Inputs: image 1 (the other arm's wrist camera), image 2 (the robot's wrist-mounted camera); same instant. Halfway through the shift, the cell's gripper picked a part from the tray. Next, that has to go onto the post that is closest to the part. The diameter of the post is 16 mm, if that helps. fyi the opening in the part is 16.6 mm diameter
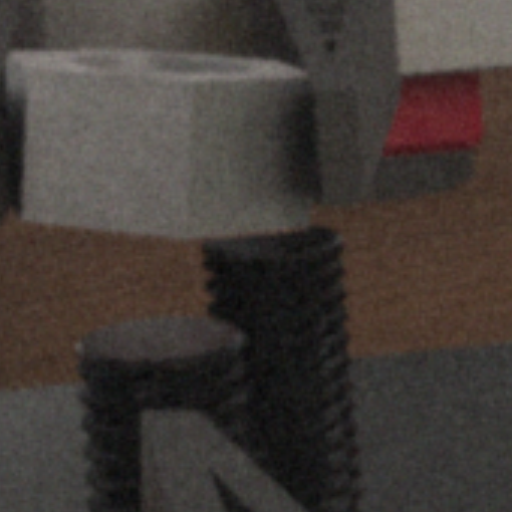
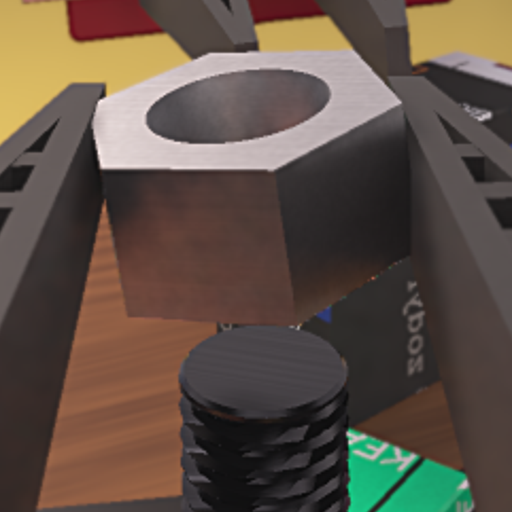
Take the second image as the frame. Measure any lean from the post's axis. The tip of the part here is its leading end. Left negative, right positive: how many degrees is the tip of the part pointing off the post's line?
7°
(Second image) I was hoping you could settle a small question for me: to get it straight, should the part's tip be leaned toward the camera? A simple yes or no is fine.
Yes
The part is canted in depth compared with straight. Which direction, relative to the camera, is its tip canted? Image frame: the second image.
Away from the camera
